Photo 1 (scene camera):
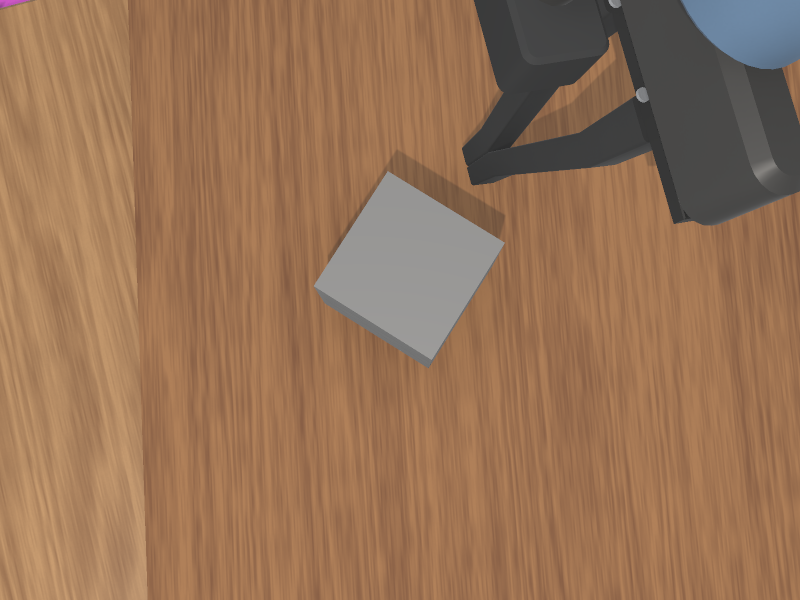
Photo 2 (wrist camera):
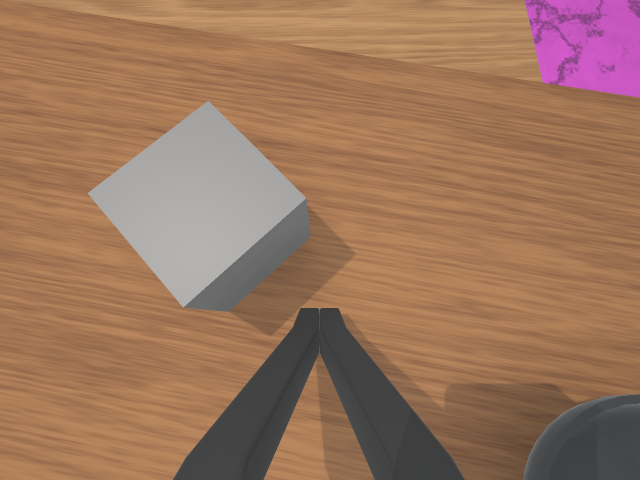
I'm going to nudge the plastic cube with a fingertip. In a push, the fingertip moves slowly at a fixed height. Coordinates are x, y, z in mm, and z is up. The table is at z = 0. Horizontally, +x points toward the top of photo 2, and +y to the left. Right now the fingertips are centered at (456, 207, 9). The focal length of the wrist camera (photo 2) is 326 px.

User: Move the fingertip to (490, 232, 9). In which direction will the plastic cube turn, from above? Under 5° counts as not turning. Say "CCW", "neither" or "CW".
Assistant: CCW

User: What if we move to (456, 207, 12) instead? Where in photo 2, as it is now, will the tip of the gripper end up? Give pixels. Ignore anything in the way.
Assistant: (319, 320)

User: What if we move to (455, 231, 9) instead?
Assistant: (267, 322)
